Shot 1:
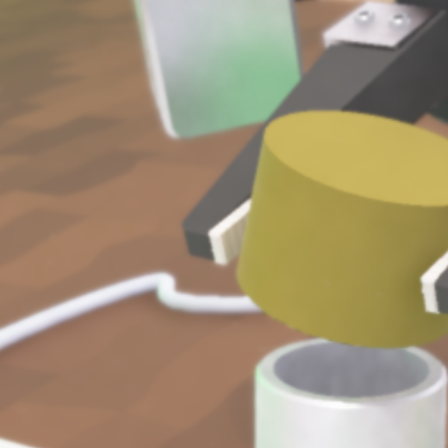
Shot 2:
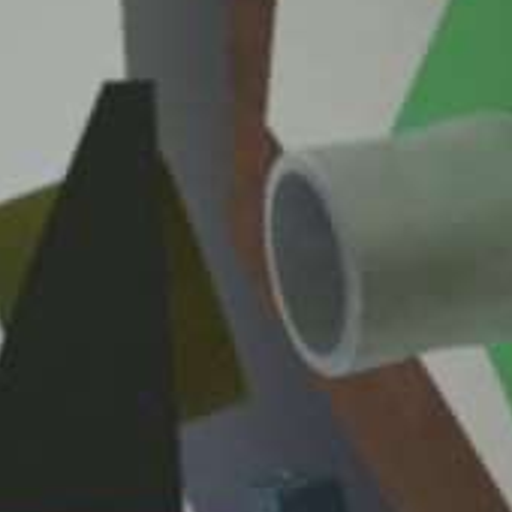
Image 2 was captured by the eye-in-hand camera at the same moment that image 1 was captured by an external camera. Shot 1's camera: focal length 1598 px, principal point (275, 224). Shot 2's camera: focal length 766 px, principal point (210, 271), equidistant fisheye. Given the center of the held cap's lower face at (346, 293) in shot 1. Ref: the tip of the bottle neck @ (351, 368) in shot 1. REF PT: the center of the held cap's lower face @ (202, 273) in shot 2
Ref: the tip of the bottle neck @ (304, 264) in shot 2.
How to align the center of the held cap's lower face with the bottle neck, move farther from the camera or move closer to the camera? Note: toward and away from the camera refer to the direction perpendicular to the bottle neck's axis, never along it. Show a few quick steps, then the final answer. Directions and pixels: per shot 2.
Shot 2: leading end at (202, 273), bottle neck at (304, 264)
Shot 1: leading end at (346, 293), bottle neck at (351, 368)
Let g be the gap along the axis, d the offset away from shot 2's camera, and s the offset downward in shot 2
s ≈ -1.5 mm
In shot 2 it looks 13.9 mm out along the axis: 0.94 g + 0.35 d = 13.9
In shot 1 it looks 12.3 mm out along the axis: 0.93 g - 0.34 d + 0.1 s = 12.3
Solving: g = 14.1 mm, d = 1.9 mm
=> closer
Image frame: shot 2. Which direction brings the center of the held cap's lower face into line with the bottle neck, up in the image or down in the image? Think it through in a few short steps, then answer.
Leading end at (202, 273), bottle neck at (304, 264)
Gap along the axis ≈ 14.1 mm
Pushed straight on, it lands at (297, 255)
Its miss has a component of 10.6 px up in the image
Scale that way ≈ 7.12 px/mm
Offset = 10.6 / 7.12 = 1.5 mm
=> down
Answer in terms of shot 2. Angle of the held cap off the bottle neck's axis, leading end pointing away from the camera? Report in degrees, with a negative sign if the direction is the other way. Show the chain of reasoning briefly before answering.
If it were straight, the held cap would be seen about 77° from end-on
It's seen about 87° from end-on
Its tail end leans 87 - 77 = 10° farther from the camera, so its leading end points closer to the camera
=> -10
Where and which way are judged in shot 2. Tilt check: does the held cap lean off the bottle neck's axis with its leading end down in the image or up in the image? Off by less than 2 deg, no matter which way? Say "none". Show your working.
Leading end at (202, 273)
10 mm back along its center line: (133, 298)
If it were straight, that would be at (130, 286)
The difference has a component of 11.4 px down in the image
At about 7.39 px/mm, that's 11.4 / 7.39 = 1.5 mm
Its tail end leans asin(1.5 / 10) = 9° that way, so its leading end points up in the image
=> up
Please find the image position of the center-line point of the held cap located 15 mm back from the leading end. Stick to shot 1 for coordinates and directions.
(365, 211)
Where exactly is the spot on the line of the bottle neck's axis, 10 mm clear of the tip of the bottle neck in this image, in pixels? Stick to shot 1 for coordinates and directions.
(351, 312)
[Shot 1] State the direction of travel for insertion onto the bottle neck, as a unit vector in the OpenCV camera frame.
[0.00, 0.96, 0.27]
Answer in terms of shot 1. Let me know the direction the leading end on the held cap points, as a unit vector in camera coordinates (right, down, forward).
[-0.19, 0.90, 0.40]
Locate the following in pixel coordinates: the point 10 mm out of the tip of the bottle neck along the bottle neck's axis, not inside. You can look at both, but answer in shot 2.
(236, 277)
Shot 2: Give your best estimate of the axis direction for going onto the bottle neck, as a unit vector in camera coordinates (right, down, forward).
[0.95, -0.18, 0.24]
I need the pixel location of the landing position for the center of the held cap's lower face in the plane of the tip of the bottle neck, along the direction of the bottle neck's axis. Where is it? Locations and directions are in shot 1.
(345, 373)
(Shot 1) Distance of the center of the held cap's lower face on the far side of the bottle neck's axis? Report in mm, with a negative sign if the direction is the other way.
-2.3
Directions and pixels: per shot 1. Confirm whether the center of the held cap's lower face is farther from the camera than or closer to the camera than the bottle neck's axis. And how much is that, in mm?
2.3 mm closer
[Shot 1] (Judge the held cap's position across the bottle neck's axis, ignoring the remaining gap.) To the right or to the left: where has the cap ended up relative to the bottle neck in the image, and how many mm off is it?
To the left, 0.9 mm
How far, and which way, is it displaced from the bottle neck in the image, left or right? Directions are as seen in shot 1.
0.9 mm left
